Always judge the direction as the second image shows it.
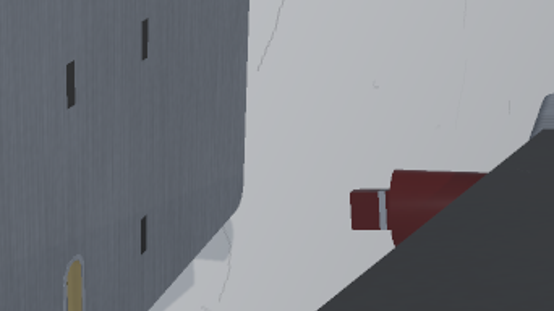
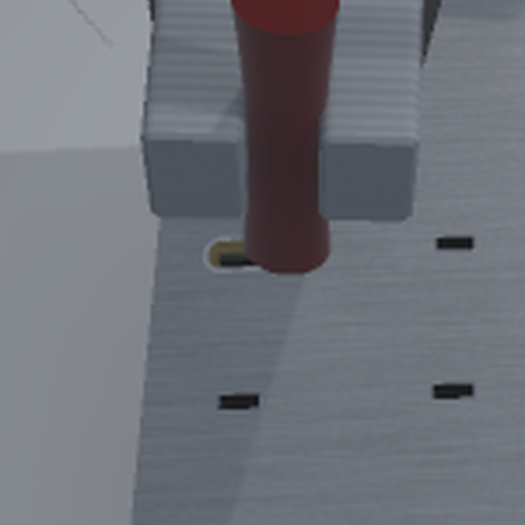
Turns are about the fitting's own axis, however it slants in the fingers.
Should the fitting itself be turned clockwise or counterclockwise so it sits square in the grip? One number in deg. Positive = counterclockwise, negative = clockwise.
9

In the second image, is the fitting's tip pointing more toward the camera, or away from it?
Away
